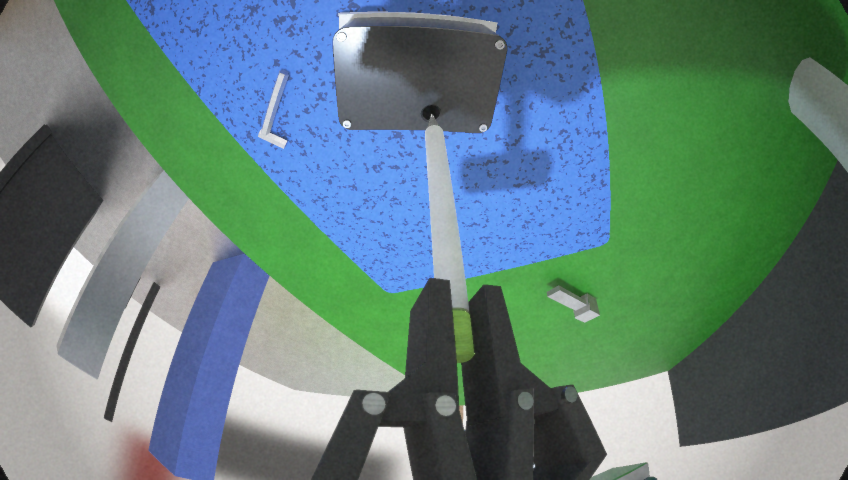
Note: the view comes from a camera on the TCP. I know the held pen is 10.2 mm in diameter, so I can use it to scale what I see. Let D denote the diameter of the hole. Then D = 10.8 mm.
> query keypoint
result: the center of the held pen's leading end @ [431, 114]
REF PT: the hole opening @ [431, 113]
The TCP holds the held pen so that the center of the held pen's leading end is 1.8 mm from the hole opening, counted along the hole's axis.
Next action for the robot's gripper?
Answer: It's lined up and straight, so slide it straight in.
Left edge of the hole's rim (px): [422, 115]
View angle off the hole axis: 26°
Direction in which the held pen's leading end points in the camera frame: [-0.03, -0.77, 0.64]
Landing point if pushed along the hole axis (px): [431, 113]
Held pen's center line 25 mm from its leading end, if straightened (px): [435, 134]
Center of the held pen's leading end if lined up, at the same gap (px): [431, 114]
